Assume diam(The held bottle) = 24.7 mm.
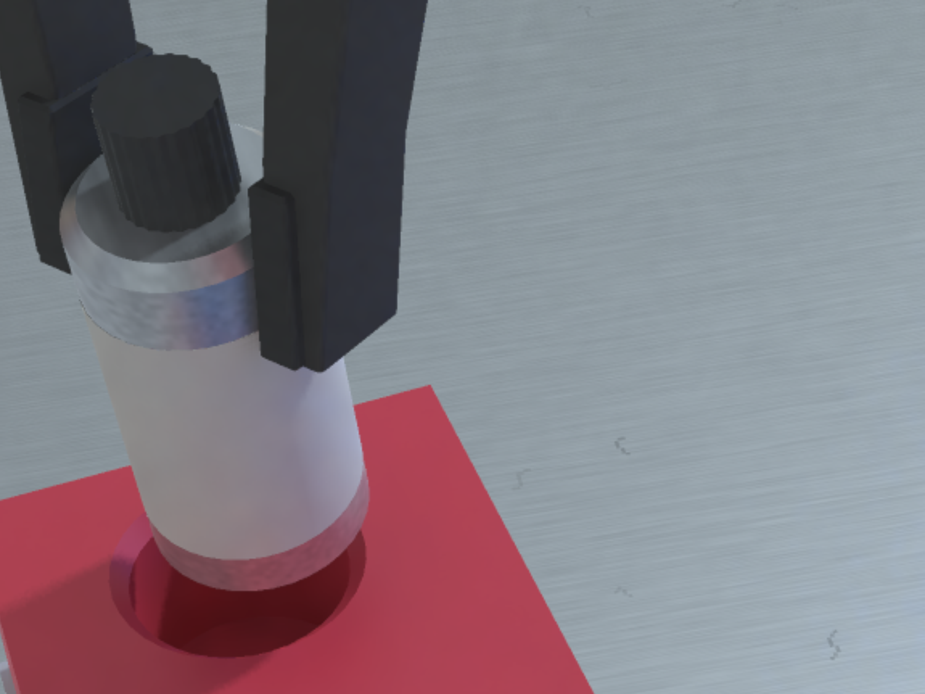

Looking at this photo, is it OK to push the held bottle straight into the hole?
No. Tilt the held bottle's rear end 4° right and 5° away from the camera, pivoting on its lower end. Move the held bottle 3.7 mm left and 1.7 mm away from the camera. Then guide it straight in.
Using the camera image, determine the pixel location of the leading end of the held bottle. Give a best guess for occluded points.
[263, 515]
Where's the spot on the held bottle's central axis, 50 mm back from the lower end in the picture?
[178, 186]
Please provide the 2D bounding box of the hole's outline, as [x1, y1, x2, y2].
[126, 486, 348, 645]
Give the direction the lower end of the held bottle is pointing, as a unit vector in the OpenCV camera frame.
[0.11, 0.69, 0.72]
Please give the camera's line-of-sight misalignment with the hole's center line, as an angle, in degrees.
46°
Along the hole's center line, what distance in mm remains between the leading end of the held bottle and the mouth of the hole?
8.5 mm
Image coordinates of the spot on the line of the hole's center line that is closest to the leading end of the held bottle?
[229, 509]
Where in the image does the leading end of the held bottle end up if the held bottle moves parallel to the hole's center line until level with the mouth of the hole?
[270, 568]
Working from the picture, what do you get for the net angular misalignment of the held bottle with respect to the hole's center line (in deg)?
7°
